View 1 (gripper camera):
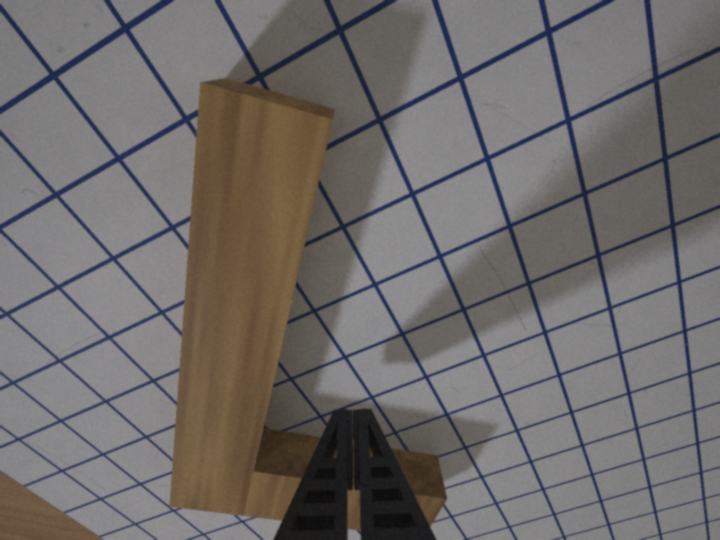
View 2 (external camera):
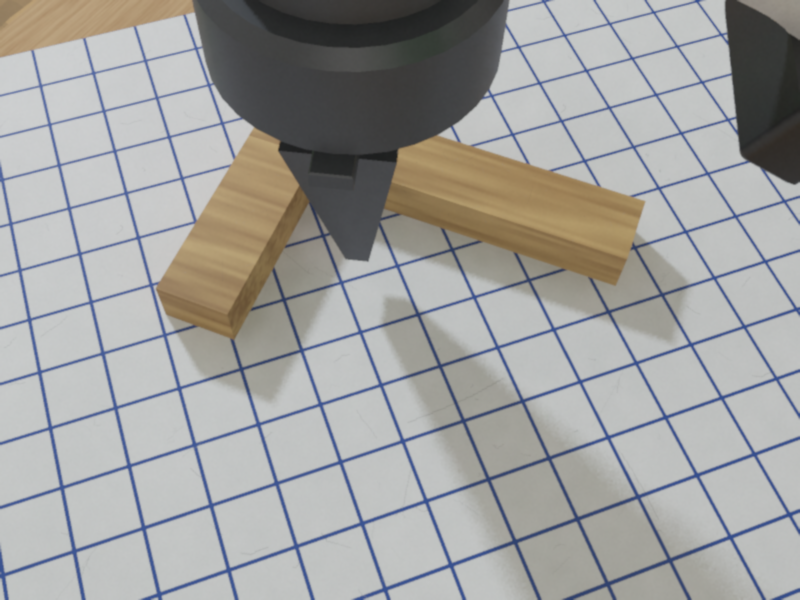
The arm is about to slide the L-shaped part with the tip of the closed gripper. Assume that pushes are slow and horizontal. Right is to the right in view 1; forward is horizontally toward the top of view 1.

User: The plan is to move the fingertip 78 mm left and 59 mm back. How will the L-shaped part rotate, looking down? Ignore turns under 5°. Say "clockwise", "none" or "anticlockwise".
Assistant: clockwise
